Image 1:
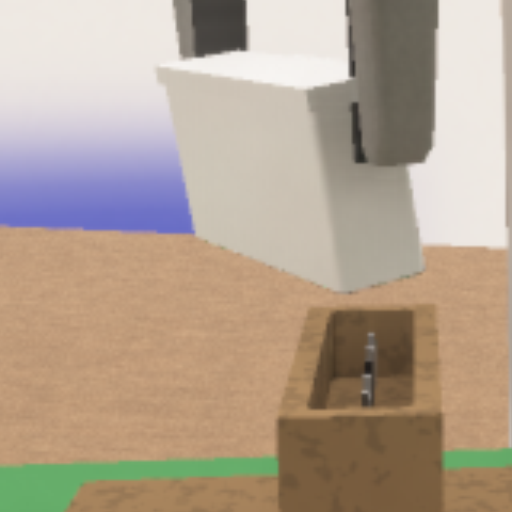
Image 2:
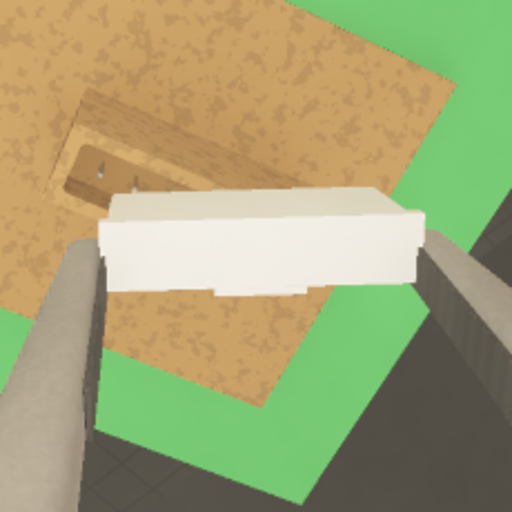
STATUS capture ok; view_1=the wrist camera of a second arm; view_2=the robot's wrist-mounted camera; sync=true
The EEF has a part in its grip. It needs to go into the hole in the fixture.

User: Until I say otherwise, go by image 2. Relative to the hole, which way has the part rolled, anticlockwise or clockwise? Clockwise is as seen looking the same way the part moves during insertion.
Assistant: anticlockwise
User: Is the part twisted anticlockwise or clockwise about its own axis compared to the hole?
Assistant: anticlockwise
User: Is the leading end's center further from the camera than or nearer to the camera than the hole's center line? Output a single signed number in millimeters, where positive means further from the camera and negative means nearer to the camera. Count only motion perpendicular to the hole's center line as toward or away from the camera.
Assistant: -1.5
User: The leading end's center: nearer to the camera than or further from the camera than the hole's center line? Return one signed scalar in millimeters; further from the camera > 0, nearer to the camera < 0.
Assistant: -1.5
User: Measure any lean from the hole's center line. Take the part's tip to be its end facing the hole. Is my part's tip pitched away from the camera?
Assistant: Yes.
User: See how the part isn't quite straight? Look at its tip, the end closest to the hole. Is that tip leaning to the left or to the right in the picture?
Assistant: Left
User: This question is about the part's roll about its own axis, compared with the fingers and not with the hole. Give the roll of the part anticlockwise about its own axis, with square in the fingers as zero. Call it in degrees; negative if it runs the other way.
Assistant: 0
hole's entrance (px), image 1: x=367, y=353
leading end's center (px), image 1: x=301, y=254
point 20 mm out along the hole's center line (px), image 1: x=362, y=146
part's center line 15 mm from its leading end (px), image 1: x=273, y=104
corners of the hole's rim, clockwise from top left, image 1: x=330, y=311, x=414, y=309, x=414, y=406, x=306, y=409
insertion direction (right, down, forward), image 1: [-0.01, 0.98, 0.18]
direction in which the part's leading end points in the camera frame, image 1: [0.12, 0.96, 0.25]
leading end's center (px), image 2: x=243, y=217
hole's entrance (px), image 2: x=185, y=214
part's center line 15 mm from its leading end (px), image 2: x=257, y=245
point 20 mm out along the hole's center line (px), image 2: x=191, y=271
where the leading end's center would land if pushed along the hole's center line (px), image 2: x=238, y=196
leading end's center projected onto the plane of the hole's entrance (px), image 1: x=304, y=340
